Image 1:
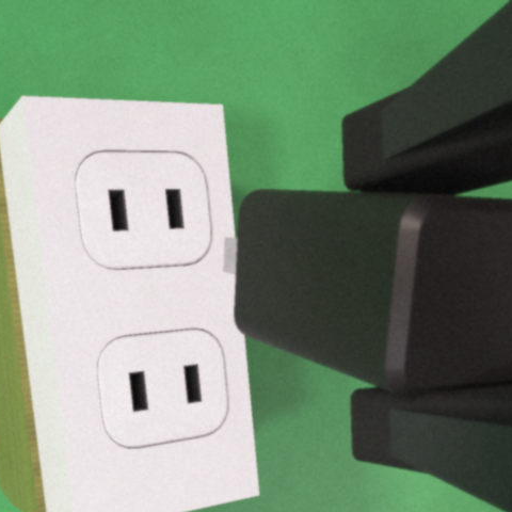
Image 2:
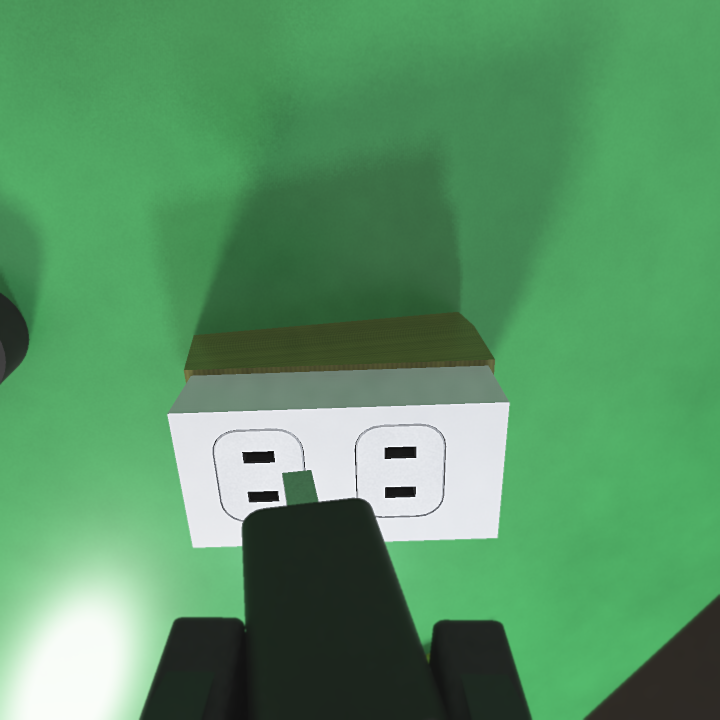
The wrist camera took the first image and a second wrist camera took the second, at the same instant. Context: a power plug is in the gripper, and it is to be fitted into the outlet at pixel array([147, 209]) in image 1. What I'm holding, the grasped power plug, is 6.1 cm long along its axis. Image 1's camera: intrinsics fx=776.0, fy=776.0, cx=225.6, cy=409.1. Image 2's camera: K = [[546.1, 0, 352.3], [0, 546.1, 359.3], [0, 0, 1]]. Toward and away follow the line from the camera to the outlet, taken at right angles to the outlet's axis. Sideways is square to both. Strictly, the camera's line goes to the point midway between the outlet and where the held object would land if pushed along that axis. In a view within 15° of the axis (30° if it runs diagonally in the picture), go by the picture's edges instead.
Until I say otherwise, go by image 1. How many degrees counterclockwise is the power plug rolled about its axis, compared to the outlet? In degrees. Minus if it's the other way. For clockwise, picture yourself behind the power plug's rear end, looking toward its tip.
-3

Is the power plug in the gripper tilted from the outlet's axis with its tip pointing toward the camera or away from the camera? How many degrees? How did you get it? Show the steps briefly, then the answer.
Tip at (256, 254)
50 mm back along its center line: (432, 287)
If it were straight, that would be at (444, 211)
The difference has a component of 24.7 px toward the camera
At about 5.74 px/mm, that's 24.7 / 5.74 = 4.3 mm
Its rear end leans asin(4.3 / 50) = 5° that way, so its tip points away from the camera
Answer: 5° away

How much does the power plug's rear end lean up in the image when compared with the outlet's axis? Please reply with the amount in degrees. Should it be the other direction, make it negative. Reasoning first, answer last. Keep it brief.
Tip at (256, 254)
50 mm back along its center line: (432, 287)
If it were straight, that would be at (444, 211)
The difference has a component of 68.3 px down in the image
At about 7.46 px/mm, that's 68.3 / 7.46 = 9.2 mm
Its rear end leans asin(9.2 / 50) = 11° that way, so its tip points up in the image
Answer: -11

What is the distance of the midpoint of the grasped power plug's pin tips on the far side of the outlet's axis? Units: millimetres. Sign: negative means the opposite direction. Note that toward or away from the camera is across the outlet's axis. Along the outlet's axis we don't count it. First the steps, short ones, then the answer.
Image 1: tip at (256, 254), outlet at (147, 209)
Image 2: tip at (297, 496), outlet at (261, 477)
Let g be the gap along the axis, d the offset away from image 1's camera, and s the offset downward in image 1
s ≈ 14.9 mm
In image 1 it looks 15.6 mm out along the axis: 0.41 g + 0.91 d - 0.1 s = 15.6
In image 2 it looks 2.4 mm out along the axis: 0.59 g - 0.69 d - 0.41 s = 2.4
Solving: g = 23.8 mm, d = 8.0 mm
Answer: +8.0
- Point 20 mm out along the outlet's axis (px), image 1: (187, 191)
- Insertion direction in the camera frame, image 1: [-0.47, -0.06, 0.88]
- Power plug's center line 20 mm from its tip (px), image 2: (309, 564)
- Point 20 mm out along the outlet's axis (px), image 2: (248, 527)
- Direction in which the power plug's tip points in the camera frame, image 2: [-0.21, -0.42, 0.88]
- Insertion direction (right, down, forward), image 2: [-0.01, -0.40, 0.92]
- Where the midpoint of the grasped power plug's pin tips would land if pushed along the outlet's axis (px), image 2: (304, 439)
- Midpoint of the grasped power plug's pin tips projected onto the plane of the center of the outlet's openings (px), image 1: (201, 267)

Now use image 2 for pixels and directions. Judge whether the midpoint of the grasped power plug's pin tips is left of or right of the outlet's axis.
Right

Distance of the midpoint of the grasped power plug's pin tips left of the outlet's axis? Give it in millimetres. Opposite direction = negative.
-9.4

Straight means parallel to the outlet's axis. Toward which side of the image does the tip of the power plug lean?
Left
